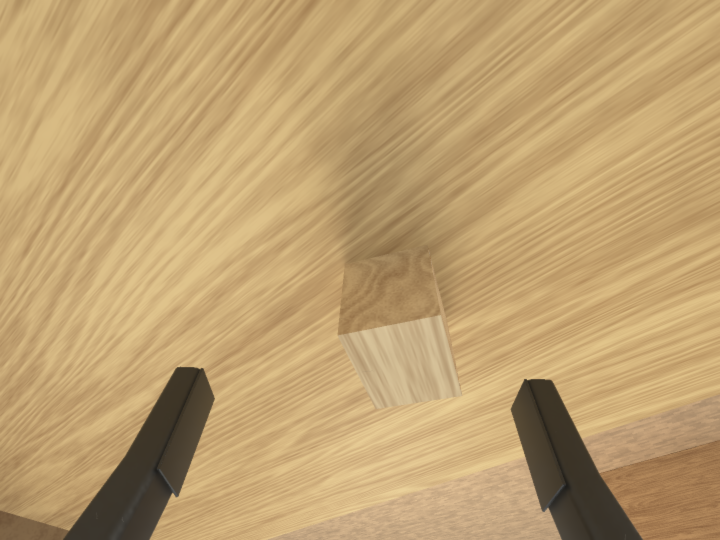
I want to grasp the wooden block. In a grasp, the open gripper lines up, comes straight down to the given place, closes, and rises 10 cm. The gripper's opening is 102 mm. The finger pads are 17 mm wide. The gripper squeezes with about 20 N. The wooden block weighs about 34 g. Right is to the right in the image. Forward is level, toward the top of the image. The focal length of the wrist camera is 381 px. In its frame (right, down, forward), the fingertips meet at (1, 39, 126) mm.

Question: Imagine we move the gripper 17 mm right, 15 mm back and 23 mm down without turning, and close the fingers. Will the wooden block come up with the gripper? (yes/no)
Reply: yes

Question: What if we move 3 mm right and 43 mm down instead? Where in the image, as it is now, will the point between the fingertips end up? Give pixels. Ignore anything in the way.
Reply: (373, 301)

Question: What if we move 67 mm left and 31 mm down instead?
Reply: (197, 318)
